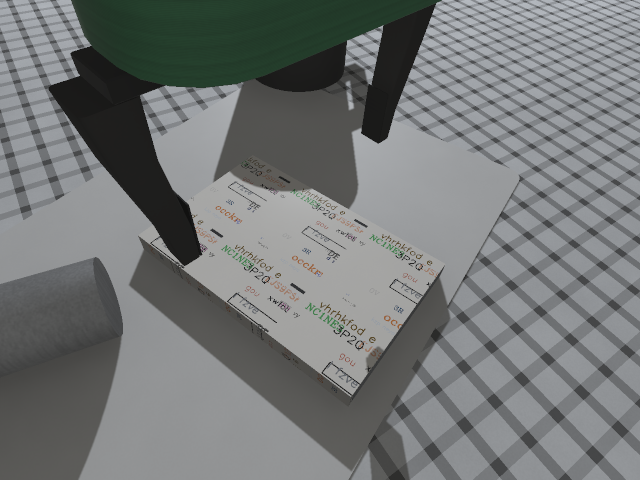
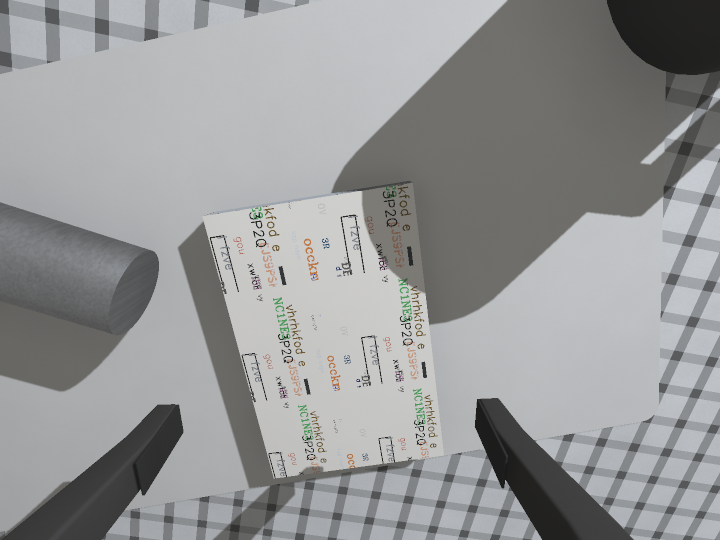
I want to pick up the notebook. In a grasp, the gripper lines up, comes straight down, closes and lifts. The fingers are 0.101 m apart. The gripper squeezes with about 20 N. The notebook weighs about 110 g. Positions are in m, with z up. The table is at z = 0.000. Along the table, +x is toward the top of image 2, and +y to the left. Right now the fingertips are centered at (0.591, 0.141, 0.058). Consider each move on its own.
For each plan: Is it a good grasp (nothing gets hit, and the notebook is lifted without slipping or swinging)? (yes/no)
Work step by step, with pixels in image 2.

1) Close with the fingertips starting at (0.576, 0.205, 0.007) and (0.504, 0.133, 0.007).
Open fingertips: (203, 375) and (353, 493)
Their height above the table: 0.007 m
Way in: clear.
The fingers overlap it by 0.005 m from their tips.
They meet a corner or a slope.
That's too steep for friction to hold.
Answer: no

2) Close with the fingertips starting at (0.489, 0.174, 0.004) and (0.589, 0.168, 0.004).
Open fingertips: (278, 512) and (279, 346)
Their height above the table: 0.004 m
Way in: a finger hits the notebook at (263, 352).
Answer: no

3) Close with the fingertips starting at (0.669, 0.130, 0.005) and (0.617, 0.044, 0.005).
Open fingertips: (358, 174) and (547, 292)
Their height above the table: 0.005 m
Way in: clear.
The fingers overlap it by 0.007 m from their tips.
They meet a corner or a slope.
That's too steep for friction to hold.
Answer: no

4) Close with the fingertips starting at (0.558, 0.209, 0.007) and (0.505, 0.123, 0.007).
Open fingertips: (198, 408) and (373, 492)
Their height above the table: 0.007 m
Way in: clear.
The fingers overlap it by 0.004 m from their tips.
They meet a corner or a slope.
That's too steep for friction to hold.
Answer: no

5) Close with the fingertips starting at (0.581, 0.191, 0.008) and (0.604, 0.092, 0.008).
Open fingertips: (230, 365) and (441, 320)
Their height above the table: 0.008 m
Way in: clear.
The fingers overlap it by 0.004 m from their tips.
Width at the pads: 0.087 m
Once gripped, the pads press on it head-on.
Weight: about 110 g
Center of mass: (335, 341), 0.002 m horizontally from the middle of where it's gripped
The pads can hold that.
Answer: yes
